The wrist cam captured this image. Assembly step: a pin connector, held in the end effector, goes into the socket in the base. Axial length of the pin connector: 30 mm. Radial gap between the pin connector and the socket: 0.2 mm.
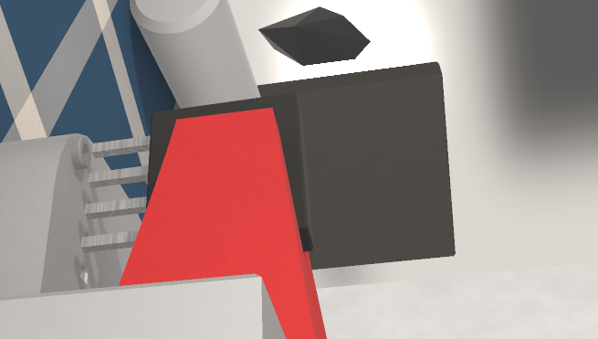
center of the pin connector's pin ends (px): (88, 196)
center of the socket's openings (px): (86, 254)
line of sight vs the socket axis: 70°
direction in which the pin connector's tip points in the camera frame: [-0.98, 0.13, 0.15]
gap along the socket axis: 0.14 cm
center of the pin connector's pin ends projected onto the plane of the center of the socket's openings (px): (79, 197)
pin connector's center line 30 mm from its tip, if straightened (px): (304, 171)
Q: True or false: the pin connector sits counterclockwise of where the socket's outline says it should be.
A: False.
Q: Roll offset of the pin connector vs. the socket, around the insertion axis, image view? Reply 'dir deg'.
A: cw 2
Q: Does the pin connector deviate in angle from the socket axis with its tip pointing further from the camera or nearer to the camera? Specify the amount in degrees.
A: 0°
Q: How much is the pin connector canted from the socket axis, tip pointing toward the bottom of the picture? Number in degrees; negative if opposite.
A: 1
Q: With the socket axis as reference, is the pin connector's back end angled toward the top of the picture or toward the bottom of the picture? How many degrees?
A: up, 1°
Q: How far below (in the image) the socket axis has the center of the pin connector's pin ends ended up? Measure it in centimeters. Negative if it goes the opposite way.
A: -0.80
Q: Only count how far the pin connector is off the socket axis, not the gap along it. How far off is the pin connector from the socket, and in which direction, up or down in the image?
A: 8.0 mm up
